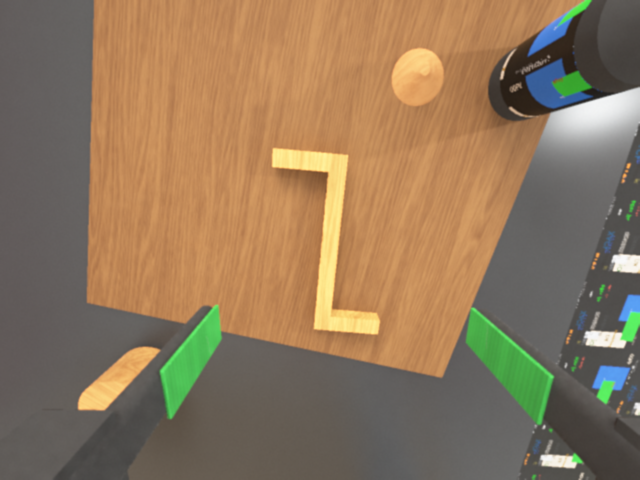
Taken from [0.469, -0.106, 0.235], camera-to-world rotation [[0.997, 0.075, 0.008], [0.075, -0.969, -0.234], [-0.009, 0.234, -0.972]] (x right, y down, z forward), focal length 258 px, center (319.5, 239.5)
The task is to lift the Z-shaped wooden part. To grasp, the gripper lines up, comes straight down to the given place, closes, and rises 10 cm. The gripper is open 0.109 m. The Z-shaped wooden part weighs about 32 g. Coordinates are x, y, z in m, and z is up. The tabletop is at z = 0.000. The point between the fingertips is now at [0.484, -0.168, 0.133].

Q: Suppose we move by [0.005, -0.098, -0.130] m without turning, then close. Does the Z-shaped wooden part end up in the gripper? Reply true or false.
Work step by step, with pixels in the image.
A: Open fingertips: [275, 338] and [382, 340]
Their height above the table: 0.003 m
Way in: clear.
Between the pads: nothing. They close 0.006 m to the side of it.
Answer: false

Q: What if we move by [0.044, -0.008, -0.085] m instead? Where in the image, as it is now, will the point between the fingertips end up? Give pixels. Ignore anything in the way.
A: [390, 275]

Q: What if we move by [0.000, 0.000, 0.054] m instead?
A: [361, 447]
